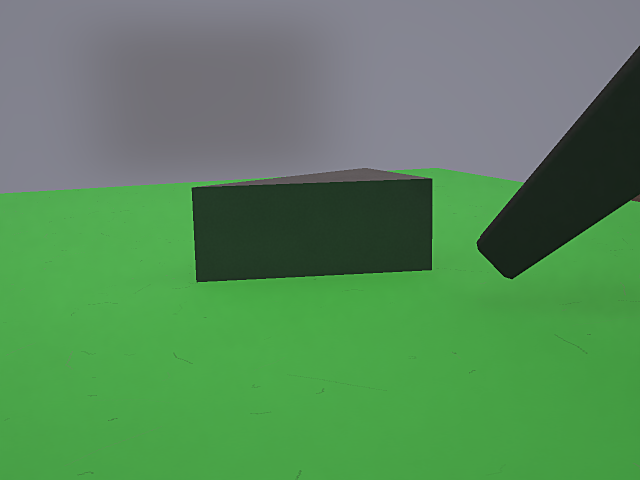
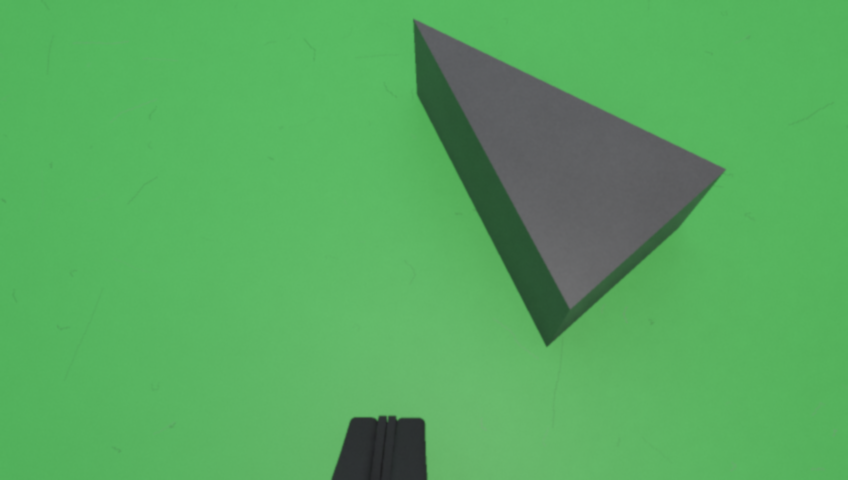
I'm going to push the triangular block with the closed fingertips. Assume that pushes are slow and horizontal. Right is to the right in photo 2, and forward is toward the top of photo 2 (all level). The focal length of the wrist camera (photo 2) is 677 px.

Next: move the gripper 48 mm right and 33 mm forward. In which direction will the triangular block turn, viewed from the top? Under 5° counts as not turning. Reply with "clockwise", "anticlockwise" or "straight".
anticlockwise
